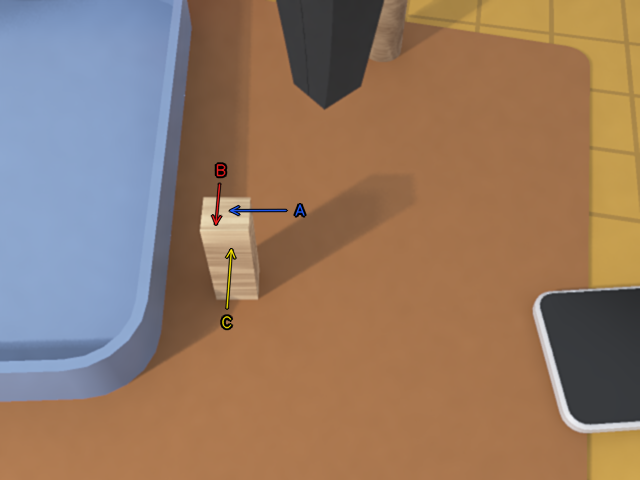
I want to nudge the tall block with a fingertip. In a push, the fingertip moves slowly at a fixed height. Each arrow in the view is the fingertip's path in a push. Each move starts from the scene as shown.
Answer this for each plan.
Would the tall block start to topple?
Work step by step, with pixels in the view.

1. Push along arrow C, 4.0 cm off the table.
Center of mass: (232, 251)
Path: (227, 308) to (231, 249)
The push is 4.0 cm up, and the edge of the base is 1.0 cm past the center of mass.
Tipping takes table friction over about 0.2, and most tables have more.
Answer: Yes

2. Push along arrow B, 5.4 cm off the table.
Center of mass: (232, 251)
Path: (219, 184) to (215, 223)
The push is 5.4 cm up, and the edge of the base is 1.1 cm past the center of mass.
Tipping takes table friction over about 0.2, and most tables have more.
Answer: Yes
